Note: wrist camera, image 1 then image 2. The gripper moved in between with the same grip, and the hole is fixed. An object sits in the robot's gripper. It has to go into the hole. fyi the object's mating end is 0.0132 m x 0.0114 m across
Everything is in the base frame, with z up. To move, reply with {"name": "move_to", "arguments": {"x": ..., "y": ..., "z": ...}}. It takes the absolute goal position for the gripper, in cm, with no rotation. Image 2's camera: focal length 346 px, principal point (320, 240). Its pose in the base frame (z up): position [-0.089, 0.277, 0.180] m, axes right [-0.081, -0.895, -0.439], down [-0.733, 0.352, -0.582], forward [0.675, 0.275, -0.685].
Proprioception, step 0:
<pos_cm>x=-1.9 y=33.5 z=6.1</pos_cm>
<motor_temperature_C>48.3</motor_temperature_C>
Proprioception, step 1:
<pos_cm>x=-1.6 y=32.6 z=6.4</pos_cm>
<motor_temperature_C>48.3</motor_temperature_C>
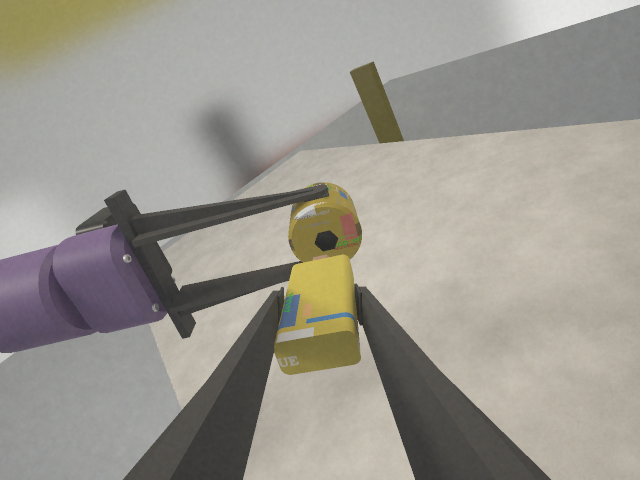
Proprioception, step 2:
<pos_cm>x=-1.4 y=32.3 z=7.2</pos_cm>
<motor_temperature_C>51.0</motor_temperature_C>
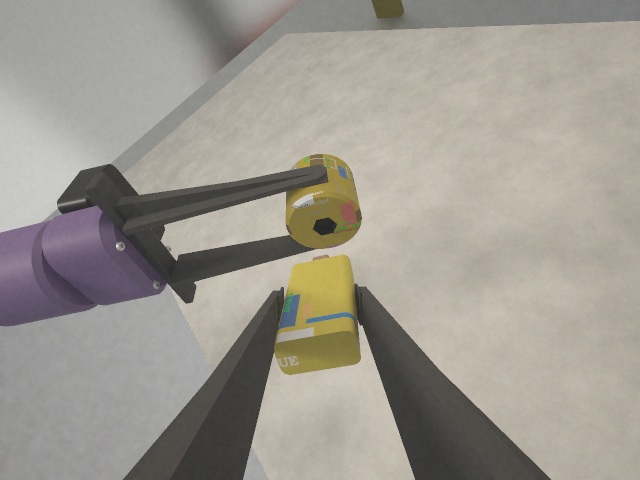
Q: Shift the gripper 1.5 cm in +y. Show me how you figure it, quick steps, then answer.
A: Now at x=-1.4 y=32.3 z=7.2
Move by x=0.0 y=1.5 z=0.0
x: -1.4 + 0.0 = -1.4
y: 32.3 + 1.5 = 33.8
z: 7.2 + 0.0 = 7.2
Final answer: {"name": "move_to", "arguments": {"x": -1.4, "y": 33.8, "z": 7.2}}
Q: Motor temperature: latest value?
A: 51.0 C
